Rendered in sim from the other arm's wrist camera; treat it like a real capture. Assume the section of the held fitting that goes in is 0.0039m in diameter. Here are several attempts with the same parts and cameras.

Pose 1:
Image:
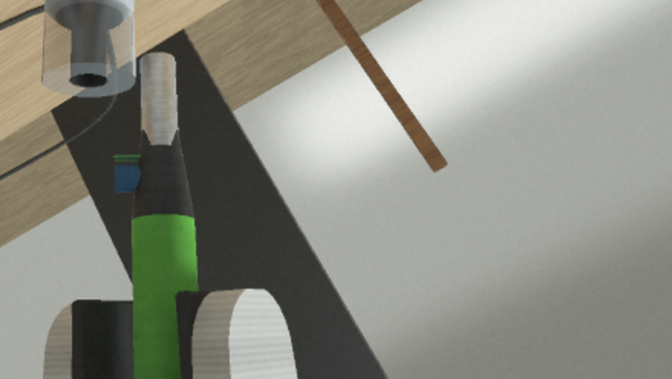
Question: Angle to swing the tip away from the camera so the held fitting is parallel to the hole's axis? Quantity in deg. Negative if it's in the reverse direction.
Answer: 0

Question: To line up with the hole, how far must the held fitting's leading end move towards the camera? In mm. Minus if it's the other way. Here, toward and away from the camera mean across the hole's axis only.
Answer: -6.9

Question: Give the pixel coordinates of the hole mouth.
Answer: [88, 80]

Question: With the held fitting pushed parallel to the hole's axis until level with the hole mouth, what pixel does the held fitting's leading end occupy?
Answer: [157, 57]

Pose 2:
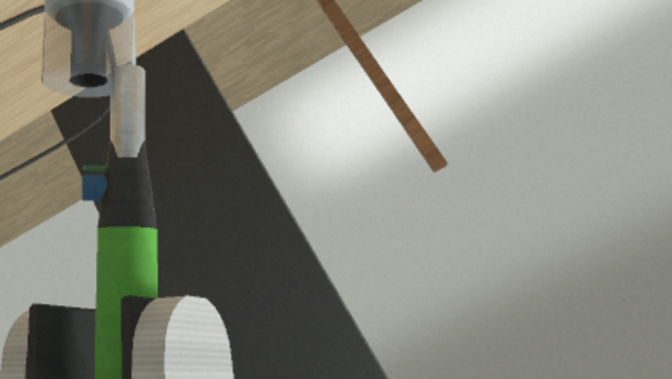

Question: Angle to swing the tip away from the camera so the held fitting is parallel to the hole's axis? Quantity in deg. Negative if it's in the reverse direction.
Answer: +5

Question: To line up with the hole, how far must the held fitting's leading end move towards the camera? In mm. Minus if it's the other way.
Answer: -4.4

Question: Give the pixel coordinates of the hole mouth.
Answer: [88, 80]

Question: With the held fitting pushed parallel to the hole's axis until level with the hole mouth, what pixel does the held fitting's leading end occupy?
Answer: [127, 66]
